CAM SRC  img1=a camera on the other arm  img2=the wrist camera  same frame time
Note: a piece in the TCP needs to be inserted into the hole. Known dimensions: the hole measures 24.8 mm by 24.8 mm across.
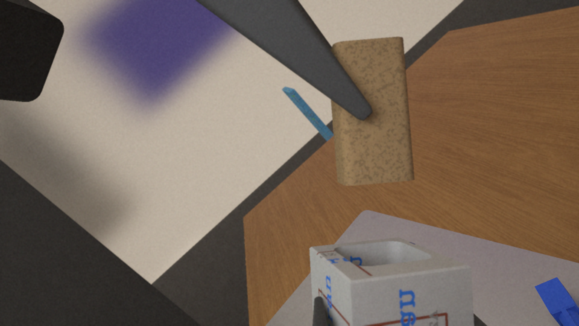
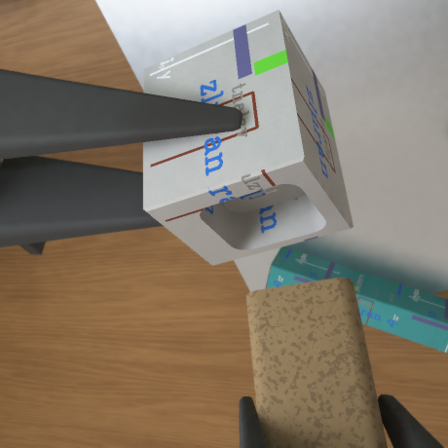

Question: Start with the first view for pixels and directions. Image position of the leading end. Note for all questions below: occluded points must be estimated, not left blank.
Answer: [373, 180]
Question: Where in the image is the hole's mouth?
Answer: [380, 252]
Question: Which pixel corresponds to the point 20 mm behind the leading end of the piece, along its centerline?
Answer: [368, 120]
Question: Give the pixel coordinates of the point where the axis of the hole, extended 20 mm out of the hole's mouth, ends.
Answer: [376, 189]
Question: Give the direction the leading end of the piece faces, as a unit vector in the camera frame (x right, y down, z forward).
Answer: [0.09, 1.00, 0.02]
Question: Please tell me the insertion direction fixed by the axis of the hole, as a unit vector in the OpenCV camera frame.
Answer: [0.06, 1.00, 0.02]
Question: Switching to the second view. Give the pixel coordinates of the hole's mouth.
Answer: [263, 219]
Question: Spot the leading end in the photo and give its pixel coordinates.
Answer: [304, 305]
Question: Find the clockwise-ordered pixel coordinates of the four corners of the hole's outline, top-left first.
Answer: [192, 211], [294, 179], [331, 227], [238, 253]
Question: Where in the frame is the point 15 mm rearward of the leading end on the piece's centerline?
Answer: [315, 374]
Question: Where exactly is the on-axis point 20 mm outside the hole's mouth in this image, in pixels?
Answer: [273, 299]
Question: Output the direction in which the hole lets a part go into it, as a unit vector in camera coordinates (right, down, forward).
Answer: [-0.02, -0.83, 0.55]
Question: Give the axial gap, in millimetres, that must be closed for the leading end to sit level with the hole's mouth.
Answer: 22 mm
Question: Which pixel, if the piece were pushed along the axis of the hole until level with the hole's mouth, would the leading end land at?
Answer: [291, 216]
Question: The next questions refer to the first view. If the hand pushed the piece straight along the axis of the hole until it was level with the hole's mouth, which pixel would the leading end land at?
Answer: [376, 247]
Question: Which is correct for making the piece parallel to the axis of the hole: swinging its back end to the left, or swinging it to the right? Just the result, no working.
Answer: right
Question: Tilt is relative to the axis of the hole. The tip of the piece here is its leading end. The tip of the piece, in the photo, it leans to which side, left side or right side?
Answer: right
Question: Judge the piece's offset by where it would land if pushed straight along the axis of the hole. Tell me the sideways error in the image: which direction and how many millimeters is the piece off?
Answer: Left, 1 mm
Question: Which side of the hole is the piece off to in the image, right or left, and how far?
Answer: Left, 1 mm
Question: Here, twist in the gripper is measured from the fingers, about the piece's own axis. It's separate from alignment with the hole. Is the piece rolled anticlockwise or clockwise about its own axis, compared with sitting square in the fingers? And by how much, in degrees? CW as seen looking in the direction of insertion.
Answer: 19° anticlockwise
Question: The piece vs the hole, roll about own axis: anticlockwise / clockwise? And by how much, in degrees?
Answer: 12° clockwise
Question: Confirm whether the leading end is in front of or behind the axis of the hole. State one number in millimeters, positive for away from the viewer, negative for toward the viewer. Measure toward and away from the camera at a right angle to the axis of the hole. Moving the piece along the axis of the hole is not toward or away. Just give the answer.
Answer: 6
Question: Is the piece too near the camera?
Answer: No
